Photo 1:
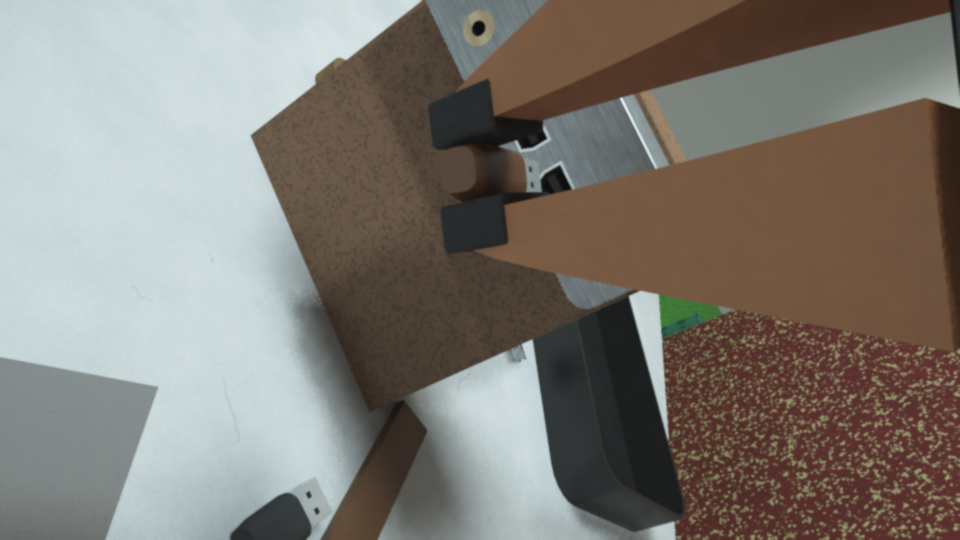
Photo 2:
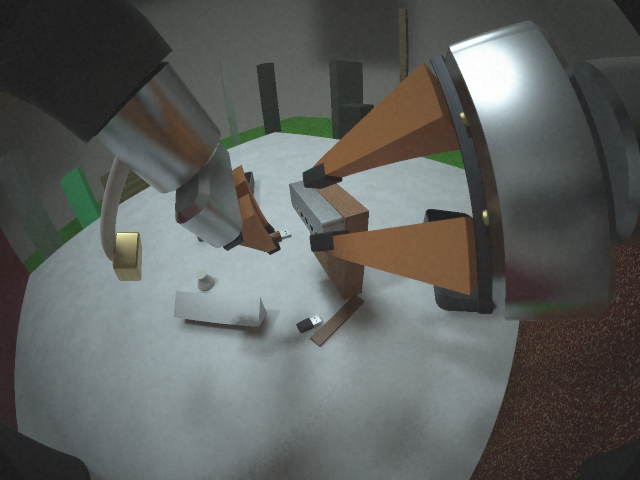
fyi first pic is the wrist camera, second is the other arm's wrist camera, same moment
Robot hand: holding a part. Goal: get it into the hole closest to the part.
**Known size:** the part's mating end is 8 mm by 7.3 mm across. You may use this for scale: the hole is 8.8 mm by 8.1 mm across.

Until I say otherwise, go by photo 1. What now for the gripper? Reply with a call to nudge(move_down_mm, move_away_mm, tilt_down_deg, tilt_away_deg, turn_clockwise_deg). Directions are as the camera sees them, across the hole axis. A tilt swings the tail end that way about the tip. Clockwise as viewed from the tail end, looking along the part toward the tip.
nudge(0.7, 1.8, 2, -1, -19)
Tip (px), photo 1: (526, 181)
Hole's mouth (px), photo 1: (554, 185)
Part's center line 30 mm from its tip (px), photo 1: (467, 171)
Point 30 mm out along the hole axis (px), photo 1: (511, 183)
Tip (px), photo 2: (290, 233)
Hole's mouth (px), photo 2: (311, 228)
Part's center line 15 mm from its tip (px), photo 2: (277, 236)
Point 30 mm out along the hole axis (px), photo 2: (286, 235)
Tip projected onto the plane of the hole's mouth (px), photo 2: (311, 226)
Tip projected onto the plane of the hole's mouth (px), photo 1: (560, 183)
